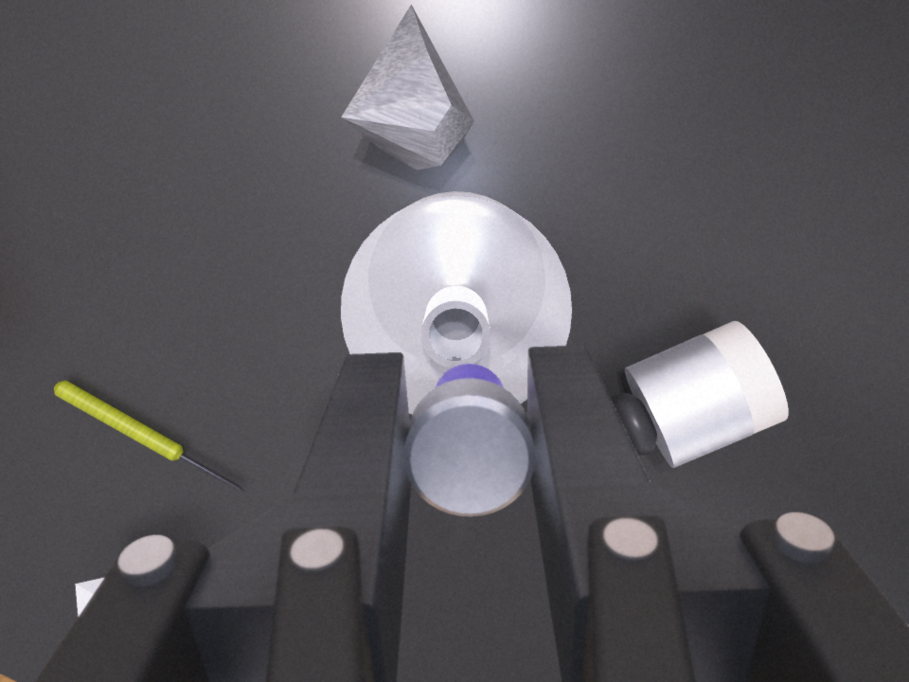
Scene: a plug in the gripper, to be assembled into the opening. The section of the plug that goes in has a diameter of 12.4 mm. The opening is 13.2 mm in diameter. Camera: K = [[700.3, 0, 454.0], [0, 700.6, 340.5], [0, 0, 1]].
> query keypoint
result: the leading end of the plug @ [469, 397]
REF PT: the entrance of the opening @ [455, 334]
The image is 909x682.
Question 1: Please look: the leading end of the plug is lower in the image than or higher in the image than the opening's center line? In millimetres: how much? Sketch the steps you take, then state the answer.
Leading end at [469, 397], opening at [455, 334]
Gap along the axis ≈ 58.5 mm
Pushed straight in, it lands at [465, 324]
Its miss has a component of 10.7 px up in the image
Scale that way ≈ 4.0 px/mm
Offset = 10.7 / 4.0 = 2.7 mm
Final answer: Higher, 2.7 mm
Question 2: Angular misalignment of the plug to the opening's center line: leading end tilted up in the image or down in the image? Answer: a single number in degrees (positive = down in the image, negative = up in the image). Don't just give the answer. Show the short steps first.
Leading end at [469, 397]
20 mm back along its center line: [469, 449]
If it were straight, that would be at [471, 443]
The difference has a component of 6.3 px down in the image
At about 6.95 px/mm, that's 6.3 / 6.95 = 0.9 mm
Its tail end leans asin(0.9 / 20) = 3° that way, so its leading end points up in the image
Final answer: -3
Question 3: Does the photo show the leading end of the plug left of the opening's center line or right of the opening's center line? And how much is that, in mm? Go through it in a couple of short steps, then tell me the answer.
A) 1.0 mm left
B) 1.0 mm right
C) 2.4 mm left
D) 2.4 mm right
Leading end at [469, 397], opening at [455, 334]
Gap along the axis ≈ 58.5 mm
Pushed straight in, it lands at [465, 324]
Its miss has a component of 10.0 px right
Scale that way ≈ 4.09 px/mm
Offset = 10.0 / 4.09 = 2.4 mm
Final answer: D
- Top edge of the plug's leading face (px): [469, 363]
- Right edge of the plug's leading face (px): [505, 398]
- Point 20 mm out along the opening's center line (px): [455, 355]
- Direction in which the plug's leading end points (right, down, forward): [0.02, -0.27, 0.96]
